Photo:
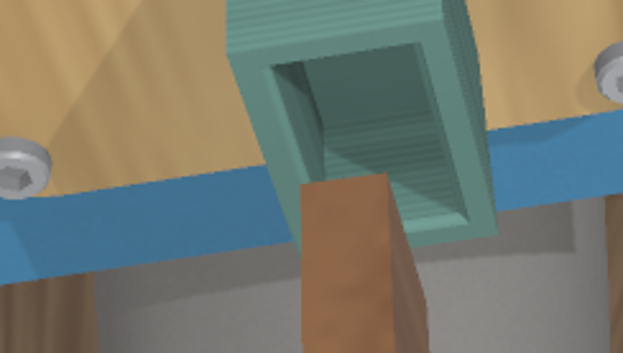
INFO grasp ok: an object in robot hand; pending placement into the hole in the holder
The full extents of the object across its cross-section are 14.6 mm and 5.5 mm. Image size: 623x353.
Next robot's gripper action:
It's lined up and straight, so push it straight in.
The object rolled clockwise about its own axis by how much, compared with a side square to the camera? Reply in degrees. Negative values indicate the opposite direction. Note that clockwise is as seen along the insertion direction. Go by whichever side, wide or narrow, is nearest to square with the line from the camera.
-9.8
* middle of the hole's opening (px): (368, 148)
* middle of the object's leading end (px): (365, 244)
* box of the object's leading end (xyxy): [300, 172, 426, 312]
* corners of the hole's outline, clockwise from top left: (270, 72), (412, 49), (459, 219), (327, 239)
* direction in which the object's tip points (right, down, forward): [0.00, -0.67, 0.74]
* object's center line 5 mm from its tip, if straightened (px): (369, 310)
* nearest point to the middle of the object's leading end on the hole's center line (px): (373, 233)
